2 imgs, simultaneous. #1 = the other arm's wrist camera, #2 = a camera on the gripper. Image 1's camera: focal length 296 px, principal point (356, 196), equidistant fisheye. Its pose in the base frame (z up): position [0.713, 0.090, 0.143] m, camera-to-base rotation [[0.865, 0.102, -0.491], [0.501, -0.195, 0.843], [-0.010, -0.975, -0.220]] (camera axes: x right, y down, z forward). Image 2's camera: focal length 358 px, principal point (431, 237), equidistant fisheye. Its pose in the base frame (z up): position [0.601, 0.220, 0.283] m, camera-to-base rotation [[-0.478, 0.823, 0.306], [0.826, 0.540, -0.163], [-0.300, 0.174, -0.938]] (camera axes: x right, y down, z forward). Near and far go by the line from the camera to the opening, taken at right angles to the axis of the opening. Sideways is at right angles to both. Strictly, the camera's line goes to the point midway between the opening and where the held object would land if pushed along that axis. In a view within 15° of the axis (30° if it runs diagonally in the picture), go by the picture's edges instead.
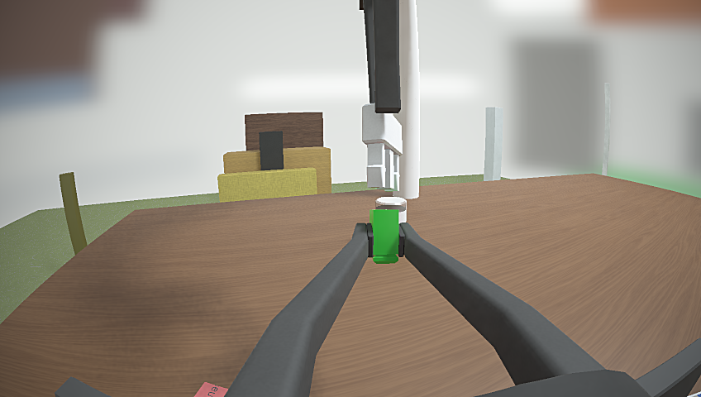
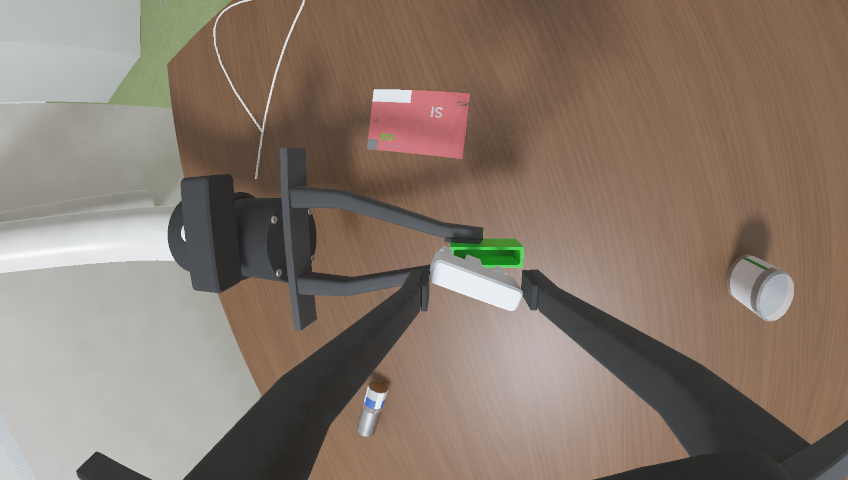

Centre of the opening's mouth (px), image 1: (382, 209)
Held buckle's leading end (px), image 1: (384, 189)
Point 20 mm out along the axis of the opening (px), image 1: (382, 170)
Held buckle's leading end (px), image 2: (470, 263)
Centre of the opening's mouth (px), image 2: (487, 257)
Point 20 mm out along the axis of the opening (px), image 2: (492, 268)
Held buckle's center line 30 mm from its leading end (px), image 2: (475, 282)
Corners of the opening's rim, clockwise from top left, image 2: (453, 249), (520, 249), (520, 264), (453, 264)
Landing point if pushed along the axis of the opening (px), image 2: (469, 258)
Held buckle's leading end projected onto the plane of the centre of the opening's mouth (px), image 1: (384, 209)
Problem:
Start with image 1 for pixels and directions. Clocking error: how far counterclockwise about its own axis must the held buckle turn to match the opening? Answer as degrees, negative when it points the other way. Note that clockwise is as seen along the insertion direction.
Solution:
21
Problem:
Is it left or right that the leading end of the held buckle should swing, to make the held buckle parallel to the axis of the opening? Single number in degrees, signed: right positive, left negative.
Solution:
0
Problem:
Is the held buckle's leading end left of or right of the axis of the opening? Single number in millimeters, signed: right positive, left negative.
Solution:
1.3
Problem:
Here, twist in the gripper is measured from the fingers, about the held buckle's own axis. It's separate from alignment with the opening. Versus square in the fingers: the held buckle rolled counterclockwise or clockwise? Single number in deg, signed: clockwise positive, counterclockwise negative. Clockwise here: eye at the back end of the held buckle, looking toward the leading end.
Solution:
21
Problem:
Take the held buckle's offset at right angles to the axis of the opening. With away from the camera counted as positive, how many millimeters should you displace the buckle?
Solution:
9.2 mm
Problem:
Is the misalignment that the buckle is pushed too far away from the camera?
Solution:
No
